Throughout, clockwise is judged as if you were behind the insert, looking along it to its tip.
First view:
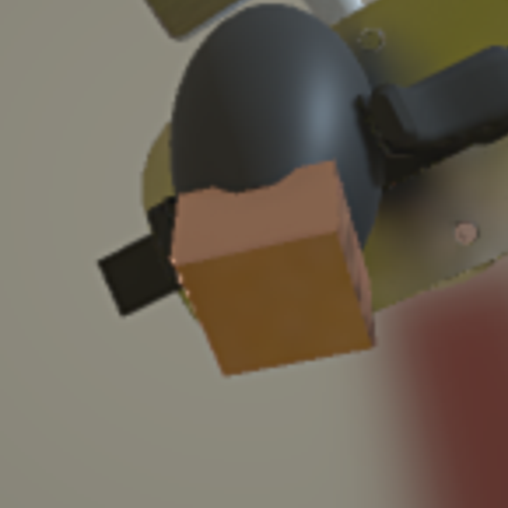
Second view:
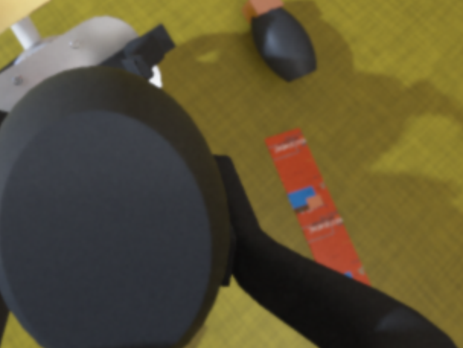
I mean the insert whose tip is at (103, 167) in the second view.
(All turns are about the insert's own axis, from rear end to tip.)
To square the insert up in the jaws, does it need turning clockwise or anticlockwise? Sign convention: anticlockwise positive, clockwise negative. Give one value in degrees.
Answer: -17
